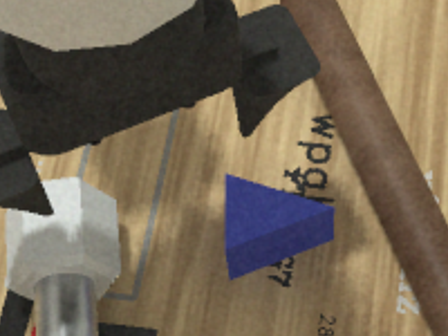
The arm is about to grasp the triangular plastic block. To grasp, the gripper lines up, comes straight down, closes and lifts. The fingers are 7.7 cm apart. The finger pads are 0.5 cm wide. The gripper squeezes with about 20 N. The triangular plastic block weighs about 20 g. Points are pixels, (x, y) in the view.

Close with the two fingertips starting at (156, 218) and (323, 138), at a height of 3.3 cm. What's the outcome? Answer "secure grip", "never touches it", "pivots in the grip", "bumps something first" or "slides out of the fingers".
never touches it
